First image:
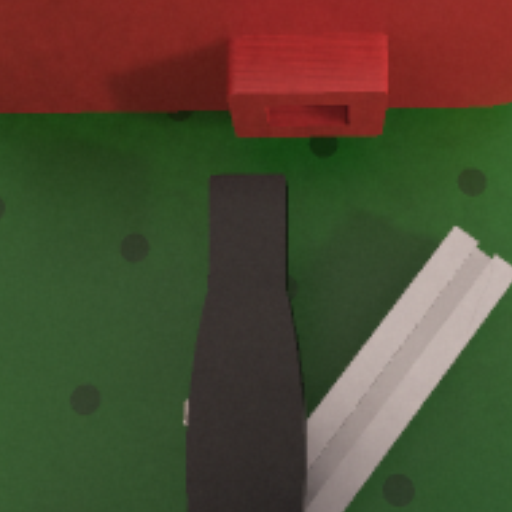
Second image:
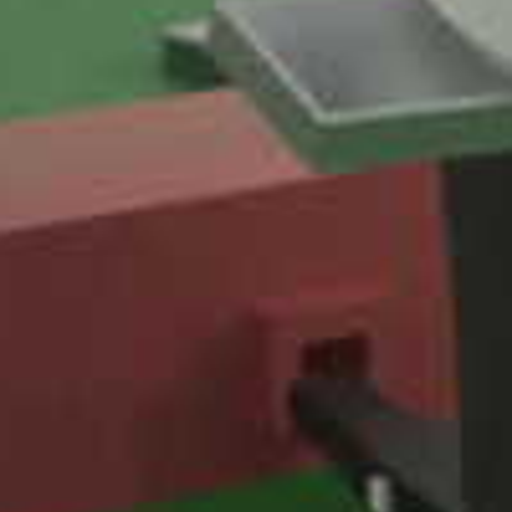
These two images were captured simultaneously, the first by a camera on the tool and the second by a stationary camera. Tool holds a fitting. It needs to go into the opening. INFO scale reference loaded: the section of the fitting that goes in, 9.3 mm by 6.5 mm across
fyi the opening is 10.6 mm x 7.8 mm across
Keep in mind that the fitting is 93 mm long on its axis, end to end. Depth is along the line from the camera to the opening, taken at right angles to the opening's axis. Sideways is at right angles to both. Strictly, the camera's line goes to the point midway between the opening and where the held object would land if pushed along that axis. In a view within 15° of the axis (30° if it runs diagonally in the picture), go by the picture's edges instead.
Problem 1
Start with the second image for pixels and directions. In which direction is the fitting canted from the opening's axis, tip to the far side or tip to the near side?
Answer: near side
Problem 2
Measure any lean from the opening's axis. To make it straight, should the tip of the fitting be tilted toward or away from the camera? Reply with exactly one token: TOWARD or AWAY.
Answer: AWAY
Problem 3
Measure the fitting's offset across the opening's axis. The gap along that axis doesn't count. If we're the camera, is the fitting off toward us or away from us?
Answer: toward us
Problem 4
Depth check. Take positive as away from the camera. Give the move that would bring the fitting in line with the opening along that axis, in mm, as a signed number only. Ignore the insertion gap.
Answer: +5.6
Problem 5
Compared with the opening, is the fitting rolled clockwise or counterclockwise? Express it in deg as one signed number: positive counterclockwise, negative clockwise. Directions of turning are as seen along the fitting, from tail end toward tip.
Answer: +2.1
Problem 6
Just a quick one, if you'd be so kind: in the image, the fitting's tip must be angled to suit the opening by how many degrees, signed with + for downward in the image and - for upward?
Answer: +2.7°
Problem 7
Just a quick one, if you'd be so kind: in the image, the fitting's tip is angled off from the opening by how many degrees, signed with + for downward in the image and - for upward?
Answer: -2.7°
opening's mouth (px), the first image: (308, 115)
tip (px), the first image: (249, 179)
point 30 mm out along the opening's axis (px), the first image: (310, 354)
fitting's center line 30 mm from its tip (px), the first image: (248, 426)
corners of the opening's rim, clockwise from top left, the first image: (265, 105), (351, 104), (349, 125), (267, 126)
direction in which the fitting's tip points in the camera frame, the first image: [0.00, -0.97, 0.24]
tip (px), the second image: (316, 395)
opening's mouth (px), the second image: (334, 364)
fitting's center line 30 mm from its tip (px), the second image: (434, 487)
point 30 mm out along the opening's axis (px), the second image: (450, 438)
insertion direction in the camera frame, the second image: [-0.53, -0.34, 0.78]
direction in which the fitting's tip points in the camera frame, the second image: [-0.52, -0.40, 0.75]
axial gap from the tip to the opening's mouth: 8.2 mm
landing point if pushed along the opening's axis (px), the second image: (287, 376)
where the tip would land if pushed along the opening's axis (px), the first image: (250, 117)
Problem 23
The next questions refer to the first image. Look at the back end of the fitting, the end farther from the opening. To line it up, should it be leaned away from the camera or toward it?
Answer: Toward it
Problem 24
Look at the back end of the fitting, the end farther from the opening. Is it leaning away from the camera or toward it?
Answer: Away
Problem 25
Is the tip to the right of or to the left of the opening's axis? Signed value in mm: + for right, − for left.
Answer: -7.4
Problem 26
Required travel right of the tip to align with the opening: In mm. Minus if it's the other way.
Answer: +7.4
